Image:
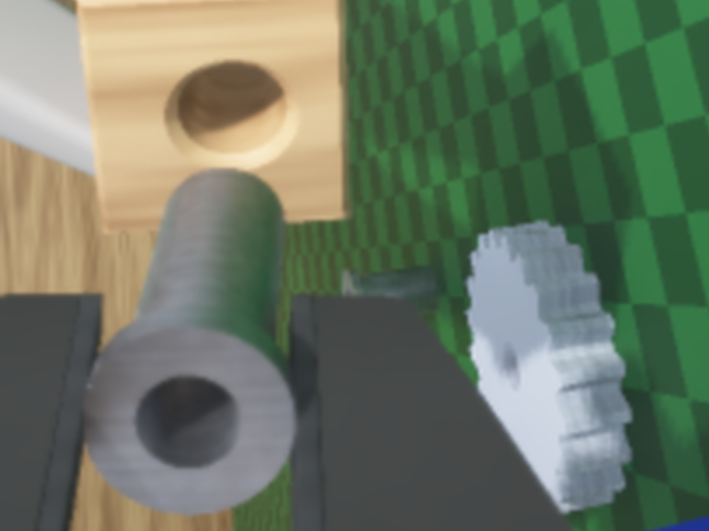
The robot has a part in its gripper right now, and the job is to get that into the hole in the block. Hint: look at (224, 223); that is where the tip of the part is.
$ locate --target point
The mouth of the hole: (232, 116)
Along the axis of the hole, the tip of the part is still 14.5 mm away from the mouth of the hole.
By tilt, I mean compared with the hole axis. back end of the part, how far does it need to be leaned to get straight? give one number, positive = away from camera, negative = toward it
+8°
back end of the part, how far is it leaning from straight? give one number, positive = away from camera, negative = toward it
-8°
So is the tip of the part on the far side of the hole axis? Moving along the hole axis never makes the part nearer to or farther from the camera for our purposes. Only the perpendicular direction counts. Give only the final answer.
no
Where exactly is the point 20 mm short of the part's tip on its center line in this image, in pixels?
(189, 417)
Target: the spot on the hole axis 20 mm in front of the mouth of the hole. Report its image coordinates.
(219, 284)
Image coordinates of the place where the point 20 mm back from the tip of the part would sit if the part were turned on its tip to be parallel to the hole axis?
(207, 452)
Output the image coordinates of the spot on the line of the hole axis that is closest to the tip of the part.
(223, 231)
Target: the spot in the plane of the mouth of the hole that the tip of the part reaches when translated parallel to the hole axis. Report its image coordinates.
(232, 109)
